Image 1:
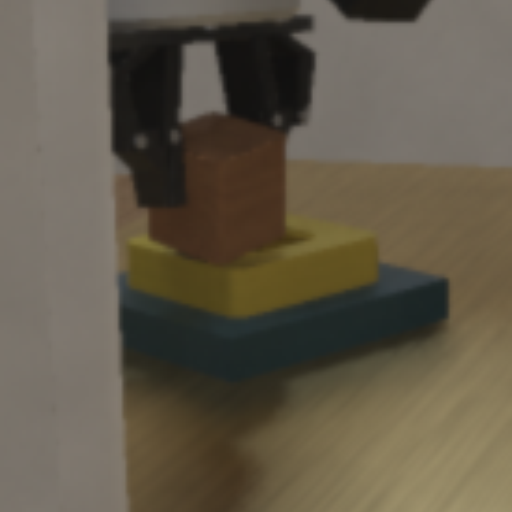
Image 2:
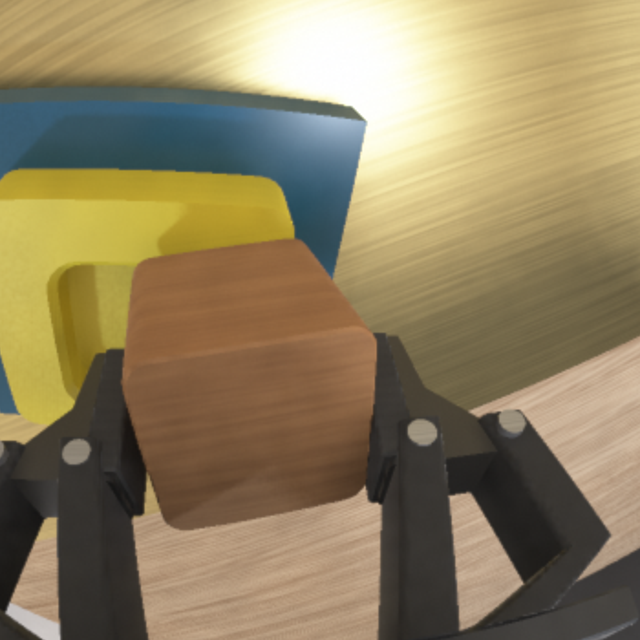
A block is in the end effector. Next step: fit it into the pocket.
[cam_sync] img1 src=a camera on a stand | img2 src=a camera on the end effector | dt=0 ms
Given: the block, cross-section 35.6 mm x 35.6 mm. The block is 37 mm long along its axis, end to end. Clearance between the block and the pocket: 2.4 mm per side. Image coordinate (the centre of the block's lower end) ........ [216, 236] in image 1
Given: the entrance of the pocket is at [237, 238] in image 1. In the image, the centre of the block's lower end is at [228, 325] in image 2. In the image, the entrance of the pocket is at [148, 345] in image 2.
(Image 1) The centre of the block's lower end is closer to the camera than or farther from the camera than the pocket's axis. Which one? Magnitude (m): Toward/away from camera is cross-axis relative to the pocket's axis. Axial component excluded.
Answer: closer, 0.020 m
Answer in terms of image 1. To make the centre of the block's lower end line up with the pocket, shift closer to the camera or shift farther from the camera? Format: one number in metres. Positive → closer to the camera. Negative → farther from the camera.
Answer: -0.020
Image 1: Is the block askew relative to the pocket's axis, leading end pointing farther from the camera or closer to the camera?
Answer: farther
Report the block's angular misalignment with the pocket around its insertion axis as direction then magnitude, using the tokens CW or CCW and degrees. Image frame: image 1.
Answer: CCW 9
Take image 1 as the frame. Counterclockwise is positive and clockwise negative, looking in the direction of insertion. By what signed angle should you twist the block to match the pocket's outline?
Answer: -9°
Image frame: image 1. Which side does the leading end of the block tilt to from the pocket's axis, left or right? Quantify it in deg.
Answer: left, 3°
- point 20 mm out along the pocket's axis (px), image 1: [235, 182]
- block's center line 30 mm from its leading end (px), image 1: [217, 154]
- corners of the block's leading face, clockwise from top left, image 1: [144, 238], [213, 209], [287, 235], [220, 266]
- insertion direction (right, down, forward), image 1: [0.03, 0.99, 0.13]
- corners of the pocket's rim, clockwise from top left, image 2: [51, 268], [243, 275], [229, 407], [74, 402]
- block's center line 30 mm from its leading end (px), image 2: [253, 415]
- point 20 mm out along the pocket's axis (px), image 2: [141, 411]
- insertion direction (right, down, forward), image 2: [-0.13, -0.62, 0.77]
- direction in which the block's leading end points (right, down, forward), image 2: [-0.23, -0.48, 0.85]
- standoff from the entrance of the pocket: 0.005 m
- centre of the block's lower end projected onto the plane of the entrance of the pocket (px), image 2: [227, 310]
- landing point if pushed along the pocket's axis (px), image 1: [217, 252]
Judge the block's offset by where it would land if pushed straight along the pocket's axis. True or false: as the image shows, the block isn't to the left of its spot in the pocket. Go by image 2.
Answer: True
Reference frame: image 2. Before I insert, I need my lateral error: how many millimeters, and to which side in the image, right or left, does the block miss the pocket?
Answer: 18 mm, right
